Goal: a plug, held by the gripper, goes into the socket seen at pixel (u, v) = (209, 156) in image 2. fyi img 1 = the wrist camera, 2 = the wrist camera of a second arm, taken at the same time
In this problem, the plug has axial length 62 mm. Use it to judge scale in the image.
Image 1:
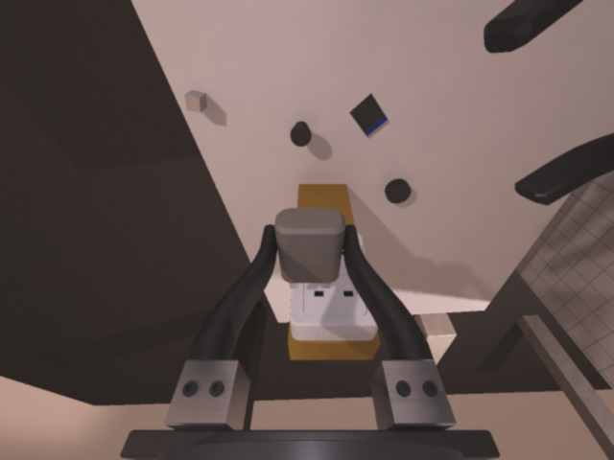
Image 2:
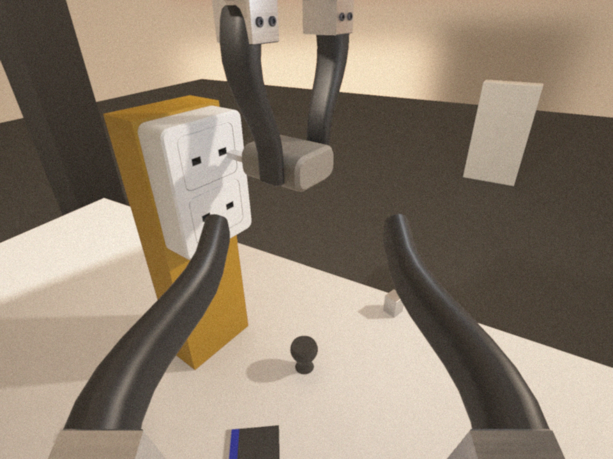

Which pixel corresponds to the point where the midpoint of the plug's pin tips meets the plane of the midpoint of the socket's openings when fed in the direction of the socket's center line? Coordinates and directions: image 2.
(229, 145)
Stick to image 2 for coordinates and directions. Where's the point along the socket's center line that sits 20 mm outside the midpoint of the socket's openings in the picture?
(230, 162)
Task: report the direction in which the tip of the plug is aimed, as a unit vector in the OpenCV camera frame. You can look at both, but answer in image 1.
[0.00, 0.73, 0.68]
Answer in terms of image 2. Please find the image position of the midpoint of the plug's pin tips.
(242, 149)
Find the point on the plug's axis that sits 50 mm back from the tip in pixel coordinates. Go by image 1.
(310, 234)
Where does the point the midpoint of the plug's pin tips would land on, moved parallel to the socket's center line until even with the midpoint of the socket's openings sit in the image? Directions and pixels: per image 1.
(310, 296)
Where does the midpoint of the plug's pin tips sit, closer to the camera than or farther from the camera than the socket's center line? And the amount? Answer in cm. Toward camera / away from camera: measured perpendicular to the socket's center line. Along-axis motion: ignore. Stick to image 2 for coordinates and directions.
farther, 1.44 cm
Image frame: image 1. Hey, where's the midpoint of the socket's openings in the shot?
(333, 293)
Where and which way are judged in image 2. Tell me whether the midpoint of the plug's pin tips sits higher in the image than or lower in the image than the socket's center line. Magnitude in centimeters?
higher, 1.04 cm
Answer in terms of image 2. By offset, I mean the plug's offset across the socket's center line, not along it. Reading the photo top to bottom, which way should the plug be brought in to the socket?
Toward the bottom
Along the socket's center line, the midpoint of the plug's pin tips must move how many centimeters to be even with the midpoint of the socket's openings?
1.25 cm
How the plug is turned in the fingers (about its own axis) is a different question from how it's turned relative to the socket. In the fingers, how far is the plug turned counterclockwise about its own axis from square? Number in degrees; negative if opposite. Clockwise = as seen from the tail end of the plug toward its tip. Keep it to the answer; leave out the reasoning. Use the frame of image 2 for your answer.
0
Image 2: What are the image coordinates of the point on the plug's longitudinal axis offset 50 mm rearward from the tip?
(300, 164)
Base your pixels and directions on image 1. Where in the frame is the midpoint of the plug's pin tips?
(310, 286)
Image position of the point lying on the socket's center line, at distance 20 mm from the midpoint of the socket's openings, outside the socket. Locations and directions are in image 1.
(335, 277)
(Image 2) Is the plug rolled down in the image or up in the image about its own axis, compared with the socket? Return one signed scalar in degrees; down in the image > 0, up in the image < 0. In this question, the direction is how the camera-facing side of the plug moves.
0
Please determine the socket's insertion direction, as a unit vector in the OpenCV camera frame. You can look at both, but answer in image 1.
[0.00, 0.73, 0.68]
